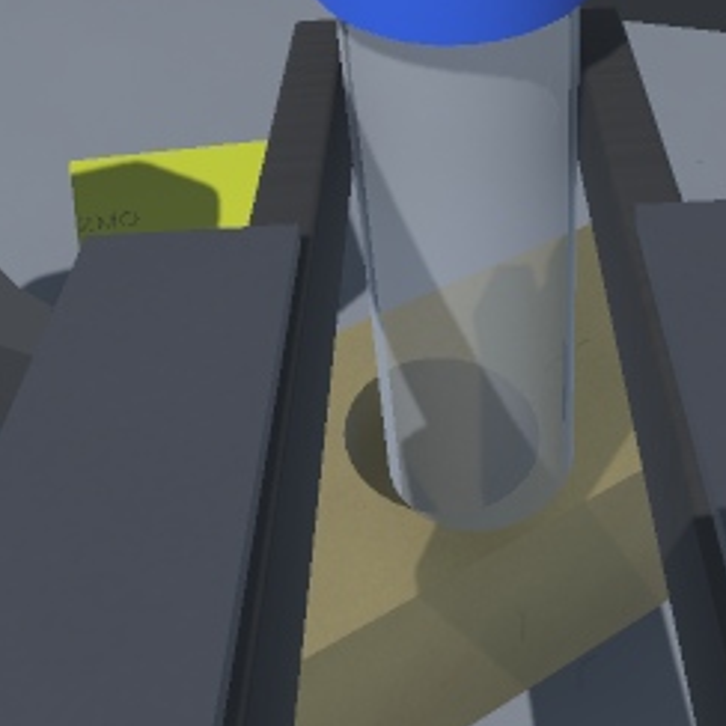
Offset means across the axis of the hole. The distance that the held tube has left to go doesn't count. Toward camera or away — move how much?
10.5 mm away from the camera.

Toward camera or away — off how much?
10.5 mm toward the camera.

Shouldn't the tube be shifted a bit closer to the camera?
No

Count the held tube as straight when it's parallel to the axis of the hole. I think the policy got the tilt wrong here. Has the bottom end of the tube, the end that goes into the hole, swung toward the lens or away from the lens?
away

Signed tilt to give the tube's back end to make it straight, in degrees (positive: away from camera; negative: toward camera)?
+2°

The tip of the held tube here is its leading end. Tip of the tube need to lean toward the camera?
Yes

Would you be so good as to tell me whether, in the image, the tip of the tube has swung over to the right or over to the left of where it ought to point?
It has swung 7° over to the right.

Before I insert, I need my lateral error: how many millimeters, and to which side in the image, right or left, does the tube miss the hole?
5.5 mm, right

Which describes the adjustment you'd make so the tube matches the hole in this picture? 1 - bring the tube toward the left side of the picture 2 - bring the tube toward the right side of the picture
1
